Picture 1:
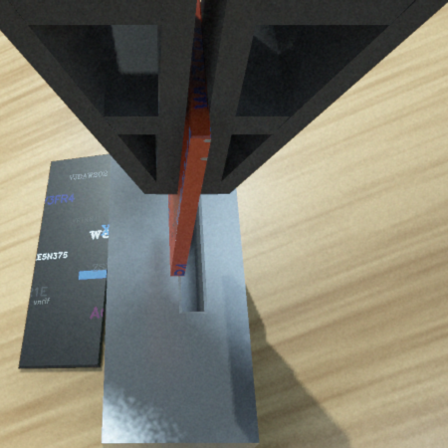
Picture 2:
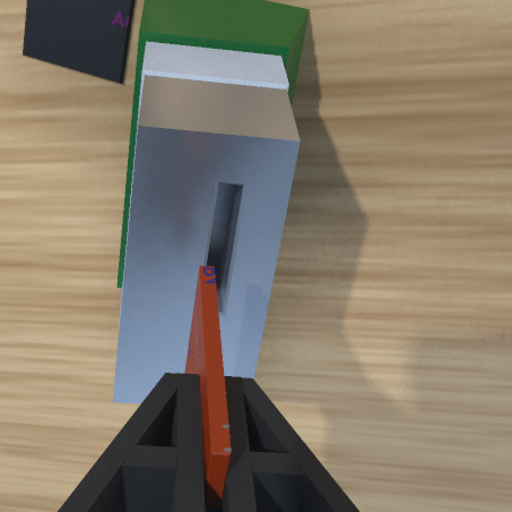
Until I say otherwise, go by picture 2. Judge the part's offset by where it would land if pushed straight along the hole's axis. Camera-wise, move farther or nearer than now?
Nearer
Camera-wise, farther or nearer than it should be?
Farther
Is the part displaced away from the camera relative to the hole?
Yes
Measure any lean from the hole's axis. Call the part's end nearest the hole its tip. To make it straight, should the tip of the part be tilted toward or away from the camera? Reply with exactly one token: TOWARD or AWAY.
TOWARD
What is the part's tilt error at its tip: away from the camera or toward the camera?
The tip is off by 1.6° away from the camera.
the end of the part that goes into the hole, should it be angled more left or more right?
right
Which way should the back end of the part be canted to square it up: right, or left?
It should be canted left.
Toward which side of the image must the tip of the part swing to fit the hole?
Right
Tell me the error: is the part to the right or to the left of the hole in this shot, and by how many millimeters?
To the left, 4 millimeters
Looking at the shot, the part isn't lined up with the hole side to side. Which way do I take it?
Right
